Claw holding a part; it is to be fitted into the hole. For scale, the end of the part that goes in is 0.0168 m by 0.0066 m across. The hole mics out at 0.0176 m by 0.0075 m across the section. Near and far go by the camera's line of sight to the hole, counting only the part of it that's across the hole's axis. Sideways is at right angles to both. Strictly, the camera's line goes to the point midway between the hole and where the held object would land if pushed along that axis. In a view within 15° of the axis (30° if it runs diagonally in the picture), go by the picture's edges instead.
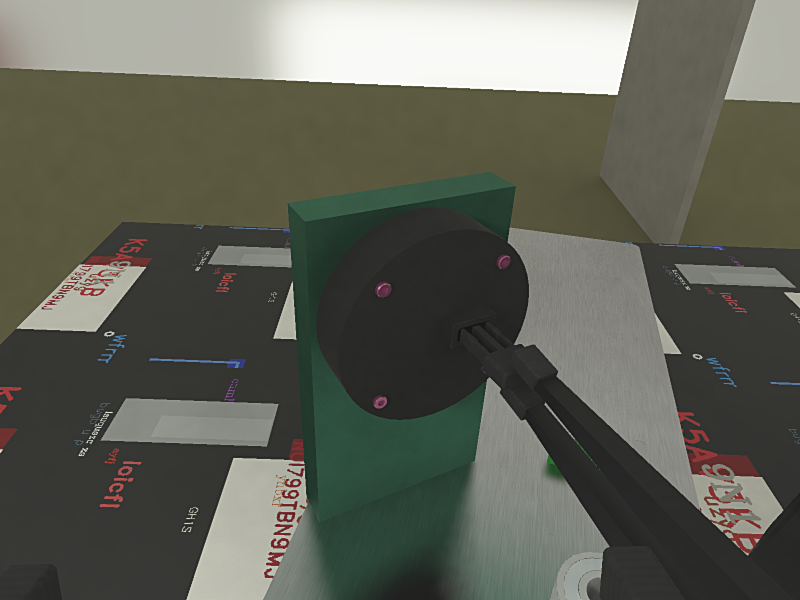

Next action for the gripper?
It's lined up and straight, so guide it straight in.

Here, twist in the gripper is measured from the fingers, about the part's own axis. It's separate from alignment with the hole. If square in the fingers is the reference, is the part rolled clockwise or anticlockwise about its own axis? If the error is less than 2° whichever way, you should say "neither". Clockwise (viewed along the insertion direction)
neither

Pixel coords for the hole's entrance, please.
(473, 331)

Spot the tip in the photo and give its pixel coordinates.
(474, 331)

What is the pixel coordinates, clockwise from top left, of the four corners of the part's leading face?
(461, 329), (488, 321), (487, 333), (459, 341)

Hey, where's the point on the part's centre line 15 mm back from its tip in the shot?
(493, 348)

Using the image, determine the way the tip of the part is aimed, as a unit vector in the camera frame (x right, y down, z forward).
[-0.47, -0.48, 0.74]

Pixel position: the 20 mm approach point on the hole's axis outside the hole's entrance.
(499, 355)

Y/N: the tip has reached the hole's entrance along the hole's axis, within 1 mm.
yes

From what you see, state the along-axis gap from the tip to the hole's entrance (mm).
0

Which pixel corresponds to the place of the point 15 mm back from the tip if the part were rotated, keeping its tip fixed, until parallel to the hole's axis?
(493, 348)

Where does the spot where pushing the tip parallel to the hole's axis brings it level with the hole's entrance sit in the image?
(474, 331)

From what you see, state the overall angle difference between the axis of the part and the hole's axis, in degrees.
0.0
